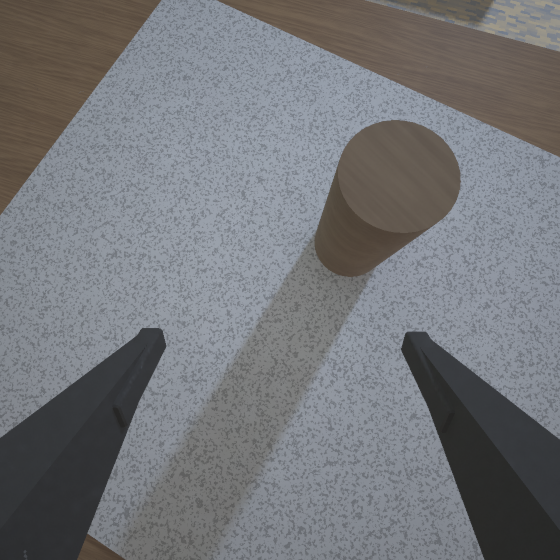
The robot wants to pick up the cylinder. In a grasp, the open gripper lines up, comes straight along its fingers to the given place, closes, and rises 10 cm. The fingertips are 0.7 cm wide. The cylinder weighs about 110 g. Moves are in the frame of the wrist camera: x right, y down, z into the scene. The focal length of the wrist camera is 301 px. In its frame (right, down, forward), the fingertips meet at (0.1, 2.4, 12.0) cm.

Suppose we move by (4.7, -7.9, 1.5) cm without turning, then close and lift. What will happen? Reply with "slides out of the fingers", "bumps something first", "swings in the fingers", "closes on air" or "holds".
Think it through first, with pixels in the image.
Open fingertips: (282, 156) and (494, 157)
Their height above the table: 8.3 cm
Way in: clear.
The fingers overlap it by 1.7 cm from their tips.
Width at the pads: 4.9 cm
Once gripped, the pads press on it head-on.
Weight: about 110 g
Center of mass: (367, 218)
The pads can hold that.
Answer: holds

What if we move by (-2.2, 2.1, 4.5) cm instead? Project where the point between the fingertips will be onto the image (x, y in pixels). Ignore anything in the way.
(242, 361)

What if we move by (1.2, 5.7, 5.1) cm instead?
(303, 422)

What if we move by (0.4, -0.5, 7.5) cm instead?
(288, 308)

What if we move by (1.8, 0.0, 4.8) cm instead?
(314, 322)

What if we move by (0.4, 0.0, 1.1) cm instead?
(293, 334)

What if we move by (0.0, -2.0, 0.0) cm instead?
(283, 288)

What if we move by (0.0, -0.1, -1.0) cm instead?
(283, 342)

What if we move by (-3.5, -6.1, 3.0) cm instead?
(213, 204)
